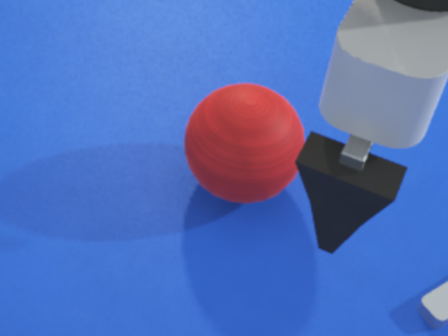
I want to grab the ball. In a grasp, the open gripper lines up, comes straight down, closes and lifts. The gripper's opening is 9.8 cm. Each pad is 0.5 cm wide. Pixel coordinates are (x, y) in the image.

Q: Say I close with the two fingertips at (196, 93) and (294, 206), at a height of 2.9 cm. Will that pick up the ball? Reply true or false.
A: true
